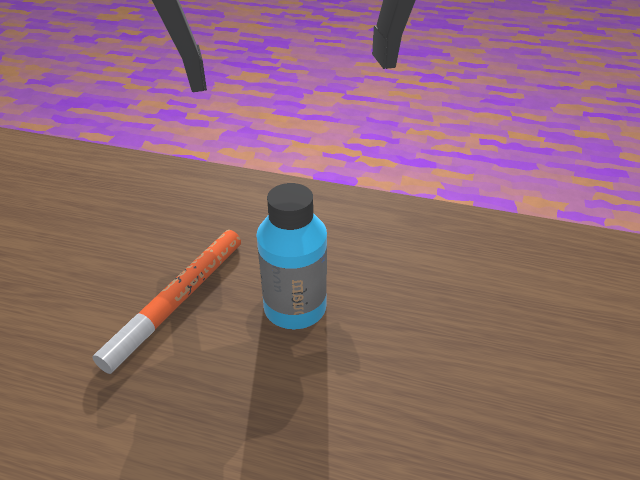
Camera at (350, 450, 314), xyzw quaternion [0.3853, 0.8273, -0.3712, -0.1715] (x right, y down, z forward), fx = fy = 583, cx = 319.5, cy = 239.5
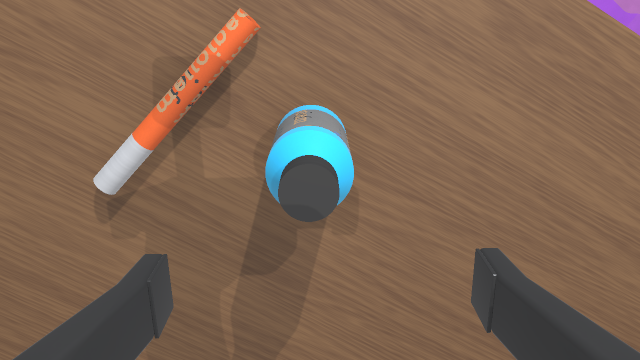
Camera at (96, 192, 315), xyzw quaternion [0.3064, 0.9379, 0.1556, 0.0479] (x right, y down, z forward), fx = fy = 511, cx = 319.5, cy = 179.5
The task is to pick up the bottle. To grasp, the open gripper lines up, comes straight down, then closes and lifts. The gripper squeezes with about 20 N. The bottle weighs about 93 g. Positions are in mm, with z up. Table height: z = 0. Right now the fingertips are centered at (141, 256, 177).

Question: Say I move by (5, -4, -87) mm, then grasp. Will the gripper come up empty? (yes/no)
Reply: no

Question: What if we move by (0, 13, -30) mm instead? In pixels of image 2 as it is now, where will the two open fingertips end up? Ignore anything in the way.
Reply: (217, 265) and (467, 260)

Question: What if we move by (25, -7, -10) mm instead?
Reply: (107, 291) and (387, 286)

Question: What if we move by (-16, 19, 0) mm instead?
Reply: (251, 297) and (549, 292)

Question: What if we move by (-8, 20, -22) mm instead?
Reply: (240, 278) and (502, 273)

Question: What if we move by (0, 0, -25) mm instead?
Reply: (188, 245) and (451, 241)

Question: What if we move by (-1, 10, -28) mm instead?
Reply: (211, 260) and (466, 256)

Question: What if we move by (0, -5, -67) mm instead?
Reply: (206, 192) and (421, 189)
